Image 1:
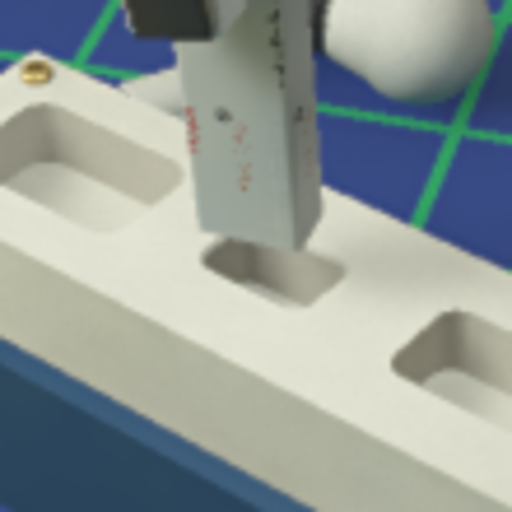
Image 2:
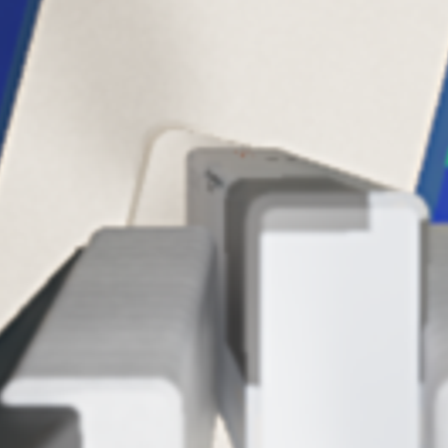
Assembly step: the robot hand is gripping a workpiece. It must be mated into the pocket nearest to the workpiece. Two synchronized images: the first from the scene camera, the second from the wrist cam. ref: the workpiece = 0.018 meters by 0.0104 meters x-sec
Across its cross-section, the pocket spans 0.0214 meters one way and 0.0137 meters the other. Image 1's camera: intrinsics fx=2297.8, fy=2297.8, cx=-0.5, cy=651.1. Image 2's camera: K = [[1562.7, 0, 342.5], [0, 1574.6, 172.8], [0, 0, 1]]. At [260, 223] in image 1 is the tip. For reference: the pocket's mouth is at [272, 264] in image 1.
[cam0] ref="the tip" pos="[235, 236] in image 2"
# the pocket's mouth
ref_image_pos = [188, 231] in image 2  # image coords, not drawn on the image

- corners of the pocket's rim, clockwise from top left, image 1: [195, 260], [247, 218], [351, 268], [299, 312]
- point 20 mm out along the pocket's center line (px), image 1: [275, 164]
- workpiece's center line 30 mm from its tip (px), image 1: [246, 72]
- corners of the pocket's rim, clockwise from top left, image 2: [151, 119], [274, 151], [225, 343], [102, 312]
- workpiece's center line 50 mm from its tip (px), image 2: [295, 304]
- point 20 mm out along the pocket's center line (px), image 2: [178, 240]
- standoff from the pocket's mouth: 12.2 mm
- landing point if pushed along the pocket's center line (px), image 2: [237, 232]
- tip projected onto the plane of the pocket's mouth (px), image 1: [259, 283]
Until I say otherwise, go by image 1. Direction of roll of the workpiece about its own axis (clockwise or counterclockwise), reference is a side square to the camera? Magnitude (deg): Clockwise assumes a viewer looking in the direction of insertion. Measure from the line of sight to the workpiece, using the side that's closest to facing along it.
clockwise, 27.0°
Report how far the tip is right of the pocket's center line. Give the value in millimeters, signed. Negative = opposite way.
-2.1
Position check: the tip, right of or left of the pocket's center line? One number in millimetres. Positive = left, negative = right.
2.1
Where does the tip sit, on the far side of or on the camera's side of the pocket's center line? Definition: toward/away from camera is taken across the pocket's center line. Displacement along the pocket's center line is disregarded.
camera's side
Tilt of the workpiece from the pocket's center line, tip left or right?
right
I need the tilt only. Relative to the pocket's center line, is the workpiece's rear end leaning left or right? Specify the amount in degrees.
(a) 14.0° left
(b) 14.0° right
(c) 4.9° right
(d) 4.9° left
d
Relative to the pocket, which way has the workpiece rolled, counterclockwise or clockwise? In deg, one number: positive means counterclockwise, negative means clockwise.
14.8
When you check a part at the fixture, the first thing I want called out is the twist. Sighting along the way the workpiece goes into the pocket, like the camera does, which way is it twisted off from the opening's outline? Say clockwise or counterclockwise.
counterclockwise
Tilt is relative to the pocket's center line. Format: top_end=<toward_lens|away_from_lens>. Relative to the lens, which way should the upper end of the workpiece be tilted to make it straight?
top_end=away_from_lens
